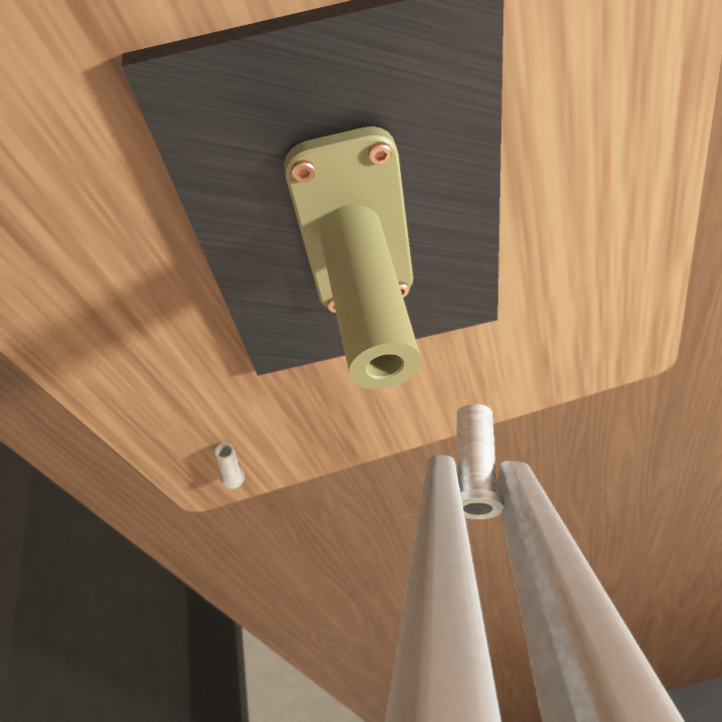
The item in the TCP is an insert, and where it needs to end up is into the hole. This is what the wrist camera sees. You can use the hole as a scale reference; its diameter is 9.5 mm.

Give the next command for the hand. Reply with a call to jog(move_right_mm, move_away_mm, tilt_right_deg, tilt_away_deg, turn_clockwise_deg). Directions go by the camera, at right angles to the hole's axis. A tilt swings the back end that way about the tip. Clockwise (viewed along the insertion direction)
jog(-18.6, 1.8, 14, 0, 0)
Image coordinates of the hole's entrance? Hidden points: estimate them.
(385, 366)
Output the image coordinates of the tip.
(474, 413)
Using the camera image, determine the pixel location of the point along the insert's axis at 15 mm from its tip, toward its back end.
(476, 468)
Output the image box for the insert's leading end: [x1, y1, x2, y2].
[456, 404, 492, 422]
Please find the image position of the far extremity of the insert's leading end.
(476, 422)
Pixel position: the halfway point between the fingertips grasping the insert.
(475, 472)
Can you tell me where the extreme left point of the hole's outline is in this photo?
(368, 371)
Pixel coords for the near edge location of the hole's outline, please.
(381, 356)
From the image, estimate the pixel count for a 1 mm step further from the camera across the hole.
2.2
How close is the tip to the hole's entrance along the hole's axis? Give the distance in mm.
22.8 mm
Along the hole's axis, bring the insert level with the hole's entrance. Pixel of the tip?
(450, 343)
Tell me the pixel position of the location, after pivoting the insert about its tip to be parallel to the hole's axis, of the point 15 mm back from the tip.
(492, 465)
